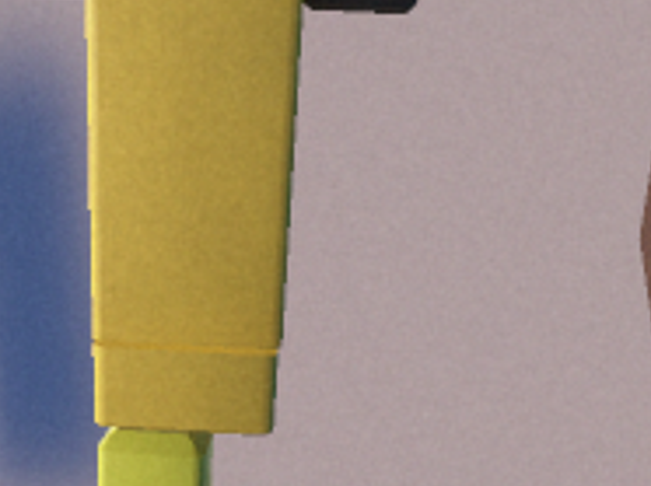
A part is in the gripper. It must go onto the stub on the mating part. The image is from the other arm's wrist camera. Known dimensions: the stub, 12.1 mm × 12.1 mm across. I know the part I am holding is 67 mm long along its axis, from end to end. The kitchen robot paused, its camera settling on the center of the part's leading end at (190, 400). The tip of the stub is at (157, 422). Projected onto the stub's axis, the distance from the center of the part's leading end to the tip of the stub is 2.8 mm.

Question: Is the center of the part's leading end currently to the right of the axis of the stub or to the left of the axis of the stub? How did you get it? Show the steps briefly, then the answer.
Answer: Leading end at (190, 400), stub at (157, 422)
Gap along the axis ≈ 2.8 mm
Pushed straight on, it lands at (189, 425)
Its miss has a component of 31.6 px to the right
Scale that way ≈ 8.79 px/mm
Offset = 31.6 / 8.79 = 3.6 mm
=> Right
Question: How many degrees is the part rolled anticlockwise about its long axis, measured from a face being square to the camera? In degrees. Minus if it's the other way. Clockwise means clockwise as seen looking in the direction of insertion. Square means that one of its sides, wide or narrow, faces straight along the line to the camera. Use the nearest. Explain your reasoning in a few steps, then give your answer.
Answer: Across its leading end, its midline runs from (105, 396) to (275, 405)
Square to the camera, that would run from (105, 398) to (275, 403)
So it's rolled about 4° clockwise
=> -4
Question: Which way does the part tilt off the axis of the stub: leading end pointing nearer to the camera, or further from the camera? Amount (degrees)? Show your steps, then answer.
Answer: If it were straight, the part would be seen about 76° from end-on
It's seen about 70° from end-on
Its back end leans 76 - 70 = 6° nearer to the camera, so its leading end points further from the camera
=> Further, 6 degrees
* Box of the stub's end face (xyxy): [110, 409, 202, 436]
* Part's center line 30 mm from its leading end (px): (196, 114)
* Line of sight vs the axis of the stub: 75 degrees
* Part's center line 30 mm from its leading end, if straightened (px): (201, 111)
